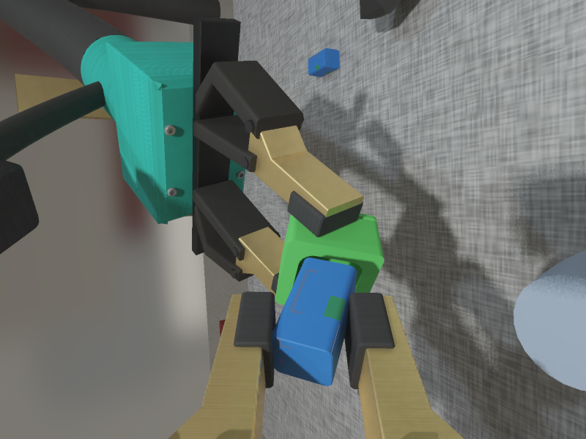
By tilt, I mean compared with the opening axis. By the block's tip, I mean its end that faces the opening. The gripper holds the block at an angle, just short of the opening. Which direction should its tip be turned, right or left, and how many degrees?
Left, 15 degrees

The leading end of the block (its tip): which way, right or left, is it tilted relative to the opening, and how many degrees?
Right, 15°

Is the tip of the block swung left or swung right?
It's swung right.

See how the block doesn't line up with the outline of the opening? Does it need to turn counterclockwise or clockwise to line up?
clockwise

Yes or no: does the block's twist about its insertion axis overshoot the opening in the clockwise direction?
No

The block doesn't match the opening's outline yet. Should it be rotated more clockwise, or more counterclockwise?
It should be rotated more clockwise.

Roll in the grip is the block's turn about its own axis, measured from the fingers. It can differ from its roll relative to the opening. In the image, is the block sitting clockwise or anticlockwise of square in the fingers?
anticlockwise

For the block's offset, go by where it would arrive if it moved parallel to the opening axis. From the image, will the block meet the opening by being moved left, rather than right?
Yes

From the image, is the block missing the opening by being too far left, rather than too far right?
No

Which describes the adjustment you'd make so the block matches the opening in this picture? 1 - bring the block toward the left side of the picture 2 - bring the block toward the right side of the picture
1

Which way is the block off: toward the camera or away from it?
Toward the camera, 10.8 mm.
